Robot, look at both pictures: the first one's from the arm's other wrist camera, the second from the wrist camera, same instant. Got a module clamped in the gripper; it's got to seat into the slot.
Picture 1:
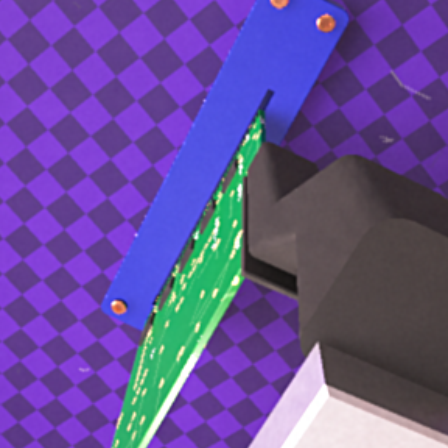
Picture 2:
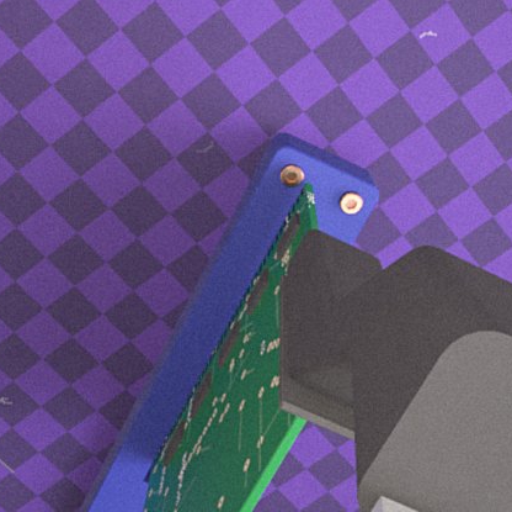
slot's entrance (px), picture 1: (209, 204)
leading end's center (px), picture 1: (201, 222)
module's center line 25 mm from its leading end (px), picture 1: (193, 268)
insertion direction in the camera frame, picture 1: [0.07, -0.27, 0.96]
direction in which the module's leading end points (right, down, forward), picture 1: [0.02, -0.28, 0.96]
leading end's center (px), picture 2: (227, 331)
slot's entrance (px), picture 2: (217, 351)
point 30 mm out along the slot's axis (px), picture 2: (215, 436)
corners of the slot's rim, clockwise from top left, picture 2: (290, 207), (299, 211), (153, 480), (144, 477)
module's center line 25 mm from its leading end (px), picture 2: (221, 397)
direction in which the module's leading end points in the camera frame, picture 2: [-0.01, -0.32, 0.95]
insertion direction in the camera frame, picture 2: [-0.06, -0.33, 0.94]
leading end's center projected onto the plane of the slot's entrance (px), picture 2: (227, 330)
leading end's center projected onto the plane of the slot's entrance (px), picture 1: (202, 221)
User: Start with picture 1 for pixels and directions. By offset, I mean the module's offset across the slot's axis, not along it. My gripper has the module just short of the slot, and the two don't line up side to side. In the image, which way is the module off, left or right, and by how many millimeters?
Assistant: Left, 0.9 mm
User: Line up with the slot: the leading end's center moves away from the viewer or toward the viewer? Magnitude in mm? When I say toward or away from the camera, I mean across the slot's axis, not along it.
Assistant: 6.1 mm toward
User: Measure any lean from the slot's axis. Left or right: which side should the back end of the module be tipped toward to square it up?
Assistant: Left
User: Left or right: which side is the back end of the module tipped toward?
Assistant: Right
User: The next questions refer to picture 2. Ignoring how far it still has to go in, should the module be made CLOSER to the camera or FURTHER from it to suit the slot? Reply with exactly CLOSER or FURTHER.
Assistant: FURTHER
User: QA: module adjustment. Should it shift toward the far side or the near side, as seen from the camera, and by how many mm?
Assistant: Far side, 5.7 mm
